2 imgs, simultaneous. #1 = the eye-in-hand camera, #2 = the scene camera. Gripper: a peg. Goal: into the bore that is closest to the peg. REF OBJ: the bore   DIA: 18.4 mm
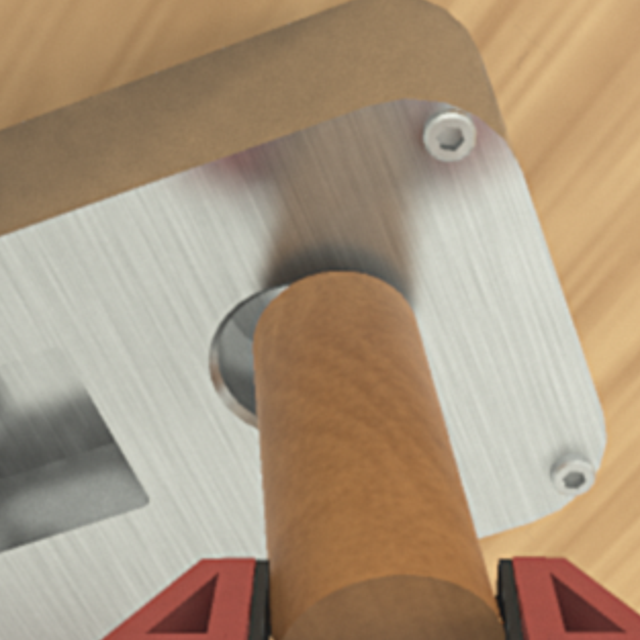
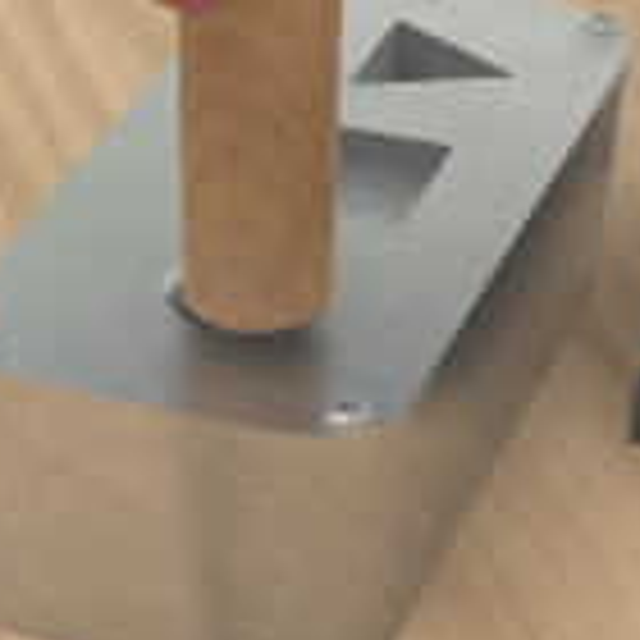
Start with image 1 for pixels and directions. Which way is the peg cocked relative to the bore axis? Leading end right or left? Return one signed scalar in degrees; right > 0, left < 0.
-4

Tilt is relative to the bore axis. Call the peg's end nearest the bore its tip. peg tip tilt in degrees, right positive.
-4
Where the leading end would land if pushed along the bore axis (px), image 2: [255, 315]
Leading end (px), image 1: [336, 344]
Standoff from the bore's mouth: 3.1 mm
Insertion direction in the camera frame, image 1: [-0.04, -0.49, 0.87]
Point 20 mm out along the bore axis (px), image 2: [256, 121]
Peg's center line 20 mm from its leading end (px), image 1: [357, 463]
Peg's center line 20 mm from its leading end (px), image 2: [258, 120]
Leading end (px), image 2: [257, 290]
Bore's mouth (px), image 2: [247, 292]
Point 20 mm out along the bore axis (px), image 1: [302, 480]

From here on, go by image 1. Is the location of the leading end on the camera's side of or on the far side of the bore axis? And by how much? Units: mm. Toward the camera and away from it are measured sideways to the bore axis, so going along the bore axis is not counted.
4.3 mm to the camera's side

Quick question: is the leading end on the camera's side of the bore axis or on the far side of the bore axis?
Camera's side
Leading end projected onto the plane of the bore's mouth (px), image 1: [336, 328]
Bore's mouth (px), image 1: [302, 363]

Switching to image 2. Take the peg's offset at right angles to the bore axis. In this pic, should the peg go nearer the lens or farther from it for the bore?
Farther

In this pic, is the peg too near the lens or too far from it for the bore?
Too near
